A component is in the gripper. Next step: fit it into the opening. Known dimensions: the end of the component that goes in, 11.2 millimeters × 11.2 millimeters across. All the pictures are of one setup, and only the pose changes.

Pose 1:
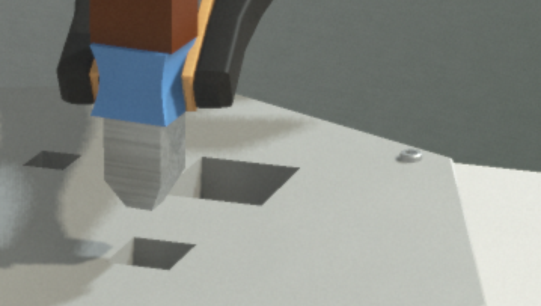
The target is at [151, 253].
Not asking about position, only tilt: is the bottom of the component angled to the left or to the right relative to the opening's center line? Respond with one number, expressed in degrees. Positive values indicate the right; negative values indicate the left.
-2

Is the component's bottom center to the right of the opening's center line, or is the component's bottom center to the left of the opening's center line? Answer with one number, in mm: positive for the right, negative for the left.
-1

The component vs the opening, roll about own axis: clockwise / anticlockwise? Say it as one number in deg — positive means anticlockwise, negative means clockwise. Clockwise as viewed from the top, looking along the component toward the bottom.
0
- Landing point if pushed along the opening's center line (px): [146, 250]
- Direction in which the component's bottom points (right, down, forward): [-0.06, 0.94, 0.33]

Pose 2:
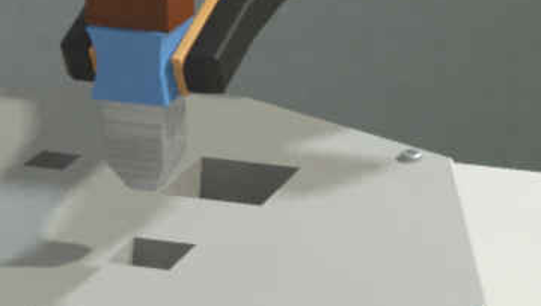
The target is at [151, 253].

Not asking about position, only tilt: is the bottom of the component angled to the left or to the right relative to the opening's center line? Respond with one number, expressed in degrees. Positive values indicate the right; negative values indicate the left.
0

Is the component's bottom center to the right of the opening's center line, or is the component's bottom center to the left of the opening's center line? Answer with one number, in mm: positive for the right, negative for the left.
0

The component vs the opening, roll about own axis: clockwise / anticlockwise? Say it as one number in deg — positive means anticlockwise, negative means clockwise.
0
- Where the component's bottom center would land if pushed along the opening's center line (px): [151, 253]
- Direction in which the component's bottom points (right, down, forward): [-0.02, 0.94, 0.34]

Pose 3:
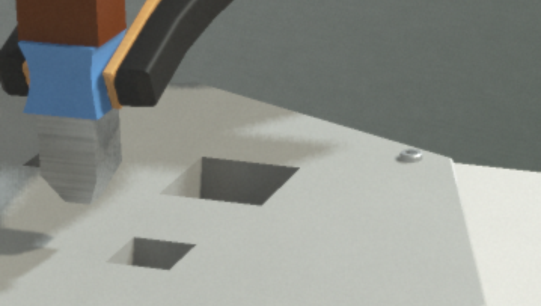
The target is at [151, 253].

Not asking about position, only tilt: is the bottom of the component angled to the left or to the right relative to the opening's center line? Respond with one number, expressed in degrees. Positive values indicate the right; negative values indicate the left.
1

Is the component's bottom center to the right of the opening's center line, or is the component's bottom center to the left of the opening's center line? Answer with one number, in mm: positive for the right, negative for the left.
-12

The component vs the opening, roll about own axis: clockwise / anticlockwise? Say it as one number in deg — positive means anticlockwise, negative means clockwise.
0
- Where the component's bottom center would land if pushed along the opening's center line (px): [85, 241]
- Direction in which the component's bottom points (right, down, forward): [-0.01, 0.94, 0.33]

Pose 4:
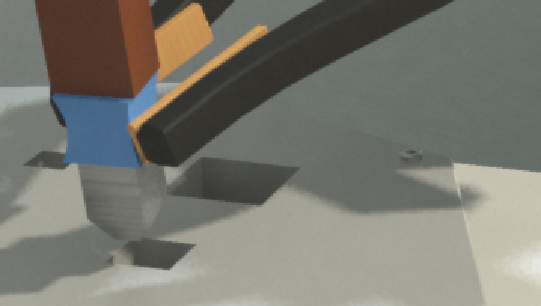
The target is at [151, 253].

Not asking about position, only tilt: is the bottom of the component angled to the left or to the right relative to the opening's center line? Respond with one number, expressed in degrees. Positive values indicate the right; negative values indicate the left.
6

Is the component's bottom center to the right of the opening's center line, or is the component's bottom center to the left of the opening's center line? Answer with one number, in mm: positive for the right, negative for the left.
-3

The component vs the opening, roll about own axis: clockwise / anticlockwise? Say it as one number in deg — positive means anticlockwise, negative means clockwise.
0
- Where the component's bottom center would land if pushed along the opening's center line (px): [134, 259]
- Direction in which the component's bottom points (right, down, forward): [0.05, 0.87, 0.48]

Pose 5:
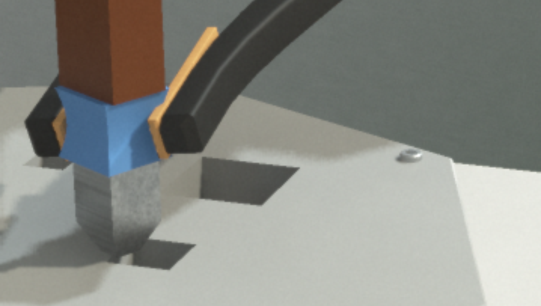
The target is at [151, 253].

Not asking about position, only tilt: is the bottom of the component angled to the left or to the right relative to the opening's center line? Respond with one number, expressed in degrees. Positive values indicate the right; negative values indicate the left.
0

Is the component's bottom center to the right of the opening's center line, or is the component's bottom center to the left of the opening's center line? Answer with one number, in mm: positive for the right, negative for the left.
-6

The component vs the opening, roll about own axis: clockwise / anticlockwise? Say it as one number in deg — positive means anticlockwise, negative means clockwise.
-27
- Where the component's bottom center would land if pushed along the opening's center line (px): [120, 251]
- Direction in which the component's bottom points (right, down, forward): [-0.02, 0.94, 0.34]

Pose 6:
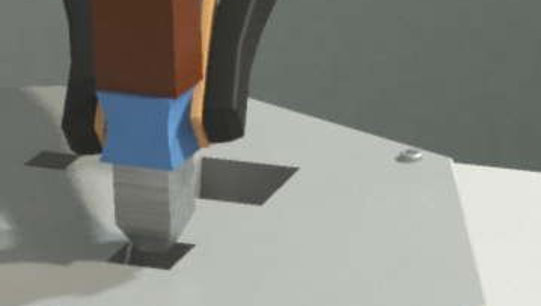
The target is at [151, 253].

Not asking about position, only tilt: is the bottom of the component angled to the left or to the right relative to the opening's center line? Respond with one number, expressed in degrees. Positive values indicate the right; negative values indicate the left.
0

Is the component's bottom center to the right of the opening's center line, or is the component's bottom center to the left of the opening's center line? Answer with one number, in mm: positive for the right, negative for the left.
1

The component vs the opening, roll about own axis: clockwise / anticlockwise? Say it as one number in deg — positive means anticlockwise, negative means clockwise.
-1
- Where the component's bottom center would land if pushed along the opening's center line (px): [157, 247]
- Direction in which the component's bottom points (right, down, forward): [-0.02, 0.94, 0.34]

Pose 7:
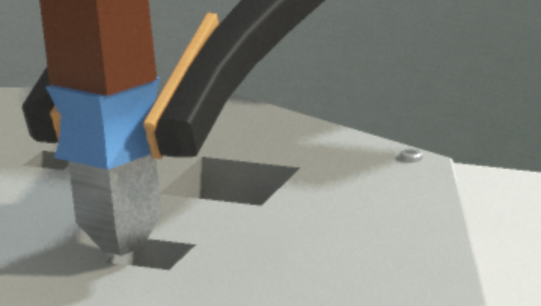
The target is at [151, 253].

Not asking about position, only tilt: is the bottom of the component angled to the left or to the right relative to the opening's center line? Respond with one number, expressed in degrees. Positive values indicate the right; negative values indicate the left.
4

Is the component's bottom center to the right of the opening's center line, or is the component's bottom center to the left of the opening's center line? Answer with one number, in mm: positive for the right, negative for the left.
-5

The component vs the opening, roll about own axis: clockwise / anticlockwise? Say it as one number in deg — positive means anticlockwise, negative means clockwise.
-24
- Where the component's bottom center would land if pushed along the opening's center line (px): [123, 260]
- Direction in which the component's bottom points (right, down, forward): [0.05, 0.96, 0.28]

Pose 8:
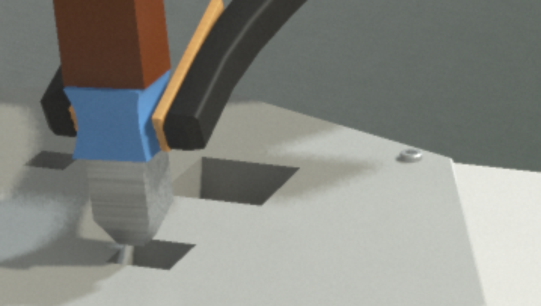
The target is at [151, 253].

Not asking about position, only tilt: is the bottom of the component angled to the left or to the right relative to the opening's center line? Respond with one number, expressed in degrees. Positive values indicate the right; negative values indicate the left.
4

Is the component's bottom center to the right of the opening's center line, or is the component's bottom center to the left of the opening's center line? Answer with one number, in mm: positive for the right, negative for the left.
-2

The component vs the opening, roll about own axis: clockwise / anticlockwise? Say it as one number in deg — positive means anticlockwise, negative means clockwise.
0
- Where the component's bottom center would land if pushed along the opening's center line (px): [137, 251]
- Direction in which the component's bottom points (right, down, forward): [0.04, 0.94, 0.34]
